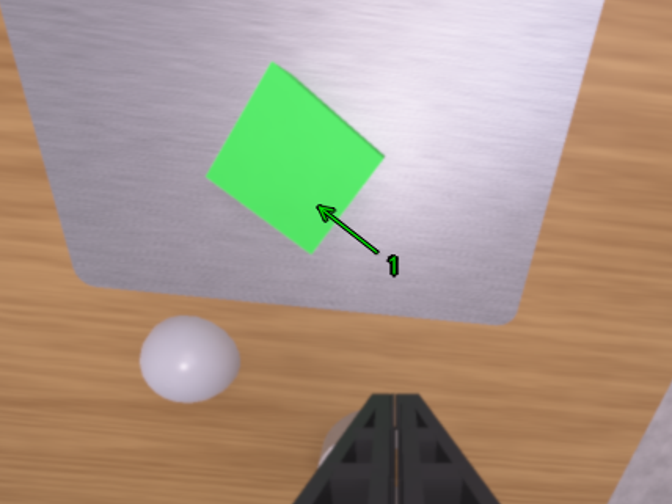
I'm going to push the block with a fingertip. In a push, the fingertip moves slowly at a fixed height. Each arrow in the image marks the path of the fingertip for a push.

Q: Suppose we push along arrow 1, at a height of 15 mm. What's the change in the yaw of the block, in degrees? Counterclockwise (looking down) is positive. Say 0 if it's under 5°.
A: -19
